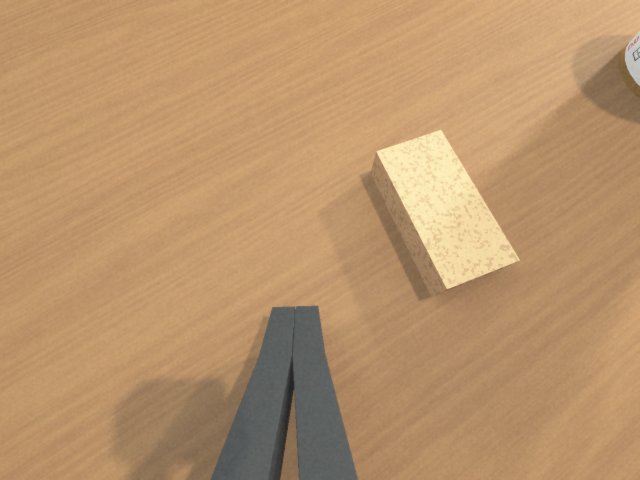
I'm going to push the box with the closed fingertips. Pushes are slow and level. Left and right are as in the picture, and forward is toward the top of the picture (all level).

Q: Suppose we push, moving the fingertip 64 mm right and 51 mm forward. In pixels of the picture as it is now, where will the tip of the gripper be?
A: [429, 212]

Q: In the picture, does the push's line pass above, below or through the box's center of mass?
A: Through it

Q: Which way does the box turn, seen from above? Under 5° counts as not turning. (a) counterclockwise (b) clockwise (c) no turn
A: c
